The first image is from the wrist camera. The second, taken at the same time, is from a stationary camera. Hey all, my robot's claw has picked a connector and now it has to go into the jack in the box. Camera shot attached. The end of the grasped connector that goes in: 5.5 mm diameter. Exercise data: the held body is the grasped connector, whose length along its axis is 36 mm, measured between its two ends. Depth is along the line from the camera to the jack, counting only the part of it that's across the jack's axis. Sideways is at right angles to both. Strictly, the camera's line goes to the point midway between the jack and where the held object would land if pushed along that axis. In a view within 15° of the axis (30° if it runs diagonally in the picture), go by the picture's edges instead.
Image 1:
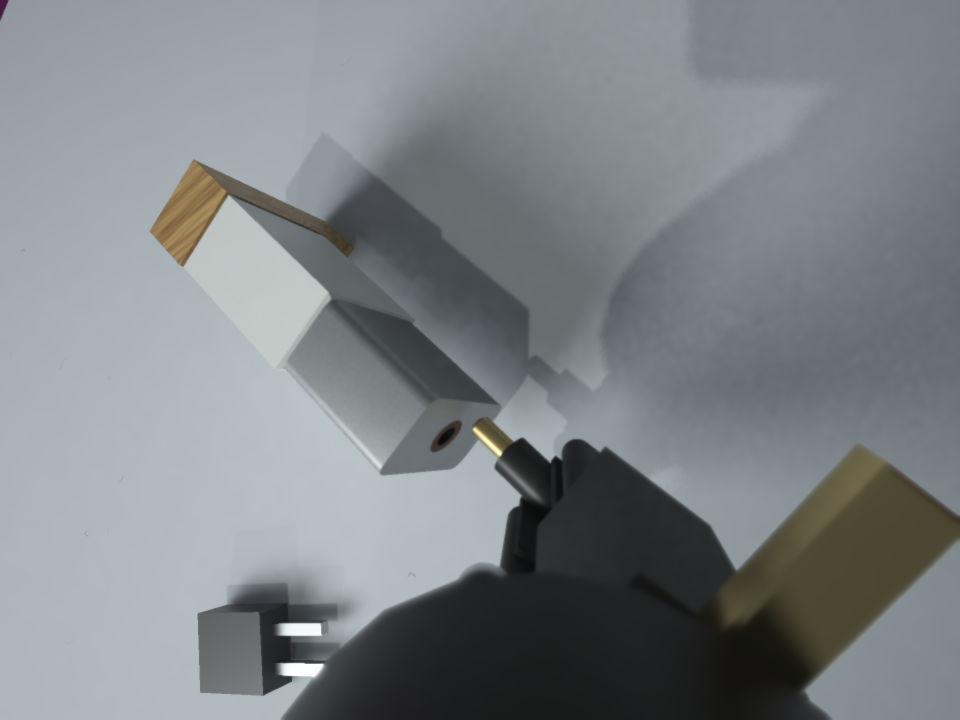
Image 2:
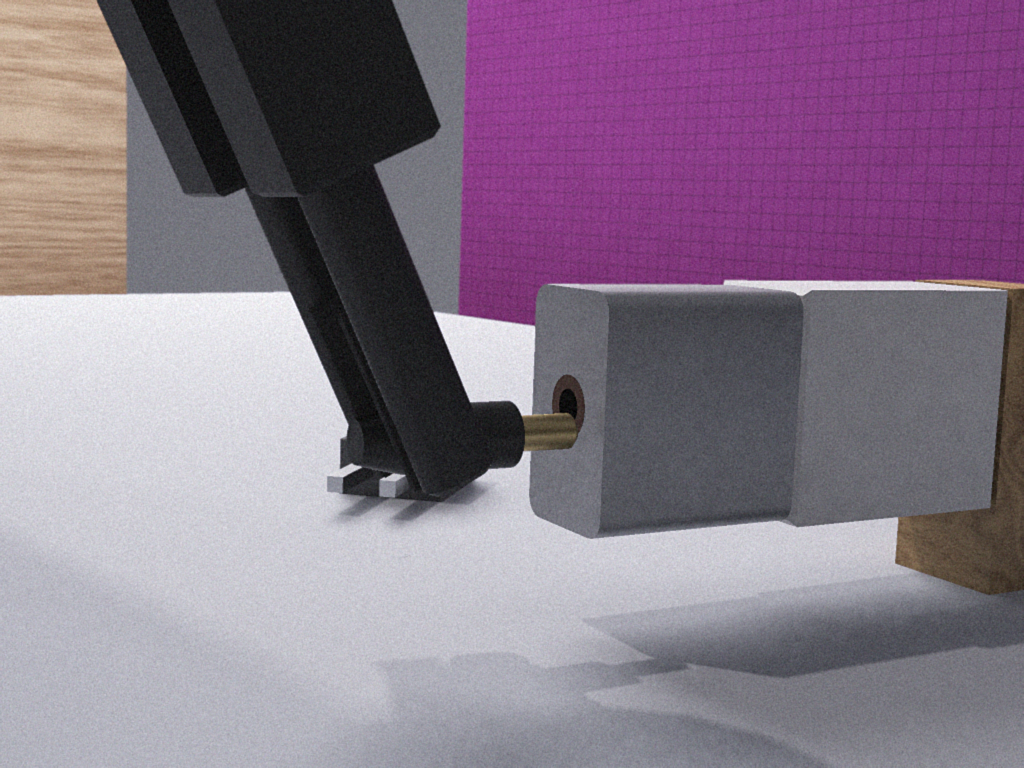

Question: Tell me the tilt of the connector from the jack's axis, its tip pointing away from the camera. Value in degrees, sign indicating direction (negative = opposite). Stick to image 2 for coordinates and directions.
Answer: 0

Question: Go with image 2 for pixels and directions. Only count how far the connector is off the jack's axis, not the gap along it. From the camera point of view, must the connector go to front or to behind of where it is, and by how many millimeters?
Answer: To behind, 6.7 mm

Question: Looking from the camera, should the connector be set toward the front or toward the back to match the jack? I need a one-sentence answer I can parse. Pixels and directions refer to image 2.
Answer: It should be set toward the back.
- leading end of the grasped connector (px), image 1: (478, 423)
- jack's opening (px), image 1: (446, 436)
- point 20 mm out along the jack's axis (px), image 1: (503, 493)
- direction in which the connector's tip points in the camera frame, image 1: [-0.68, -0.61, 0.40]
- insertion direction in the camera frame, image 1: [-0.68, -0.61, 0.40]
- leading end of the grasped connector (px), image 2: (571, 430)
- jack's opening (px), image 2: (568, 406)
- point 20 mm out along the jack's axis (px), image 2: (455, 411)
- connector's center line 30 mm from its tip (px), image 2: (392, 440)
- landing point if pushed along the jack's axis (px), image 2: (591, 429)
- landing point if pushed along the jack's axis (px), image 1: (468, 414)
